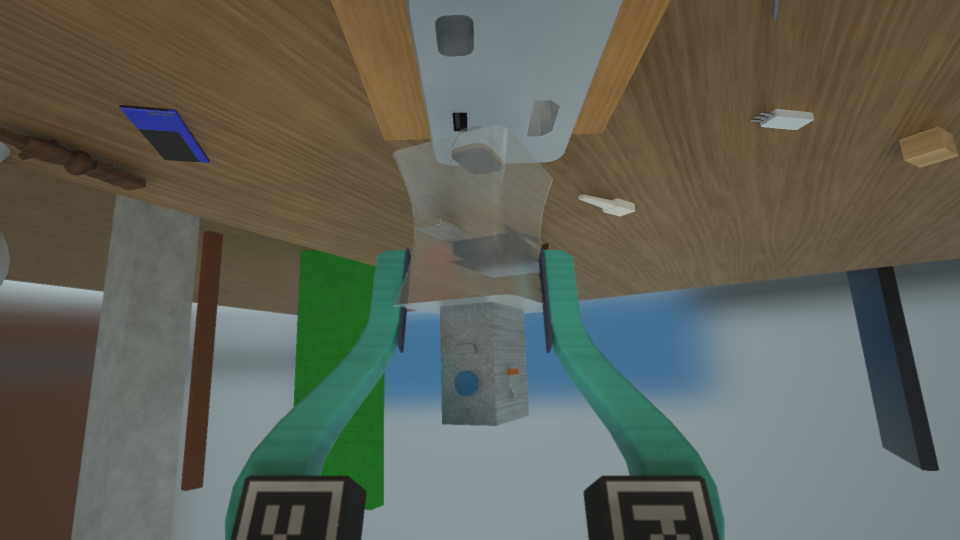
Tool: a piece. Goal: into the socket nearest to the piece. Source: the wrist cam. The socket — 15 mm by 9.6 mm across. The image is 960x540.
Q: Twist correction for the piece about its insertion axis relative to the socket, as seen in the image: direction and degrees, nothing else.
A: clockwise 26°
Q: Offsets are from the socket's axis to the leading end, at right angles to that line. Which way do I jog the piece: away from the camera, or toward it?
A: away
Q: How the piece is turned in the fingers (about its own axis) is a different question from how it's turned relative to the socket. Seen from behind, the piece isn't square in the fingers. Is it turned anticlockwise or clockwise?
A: anticlockwise
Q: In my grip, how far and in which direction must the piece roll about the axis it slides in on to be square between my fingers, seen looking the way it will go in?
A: 26° clockwise
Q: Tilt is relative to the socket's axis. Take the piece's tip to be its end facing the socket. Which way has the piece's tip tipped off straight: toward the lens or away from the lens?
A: Toward the lens, by 2°.
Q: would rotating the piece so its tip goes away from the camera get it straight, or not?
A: yes
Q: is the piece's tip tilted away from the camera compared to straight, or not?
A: no
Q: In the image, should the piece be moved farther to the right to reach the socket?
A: No
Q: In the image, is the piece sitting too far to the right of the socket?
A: Yes
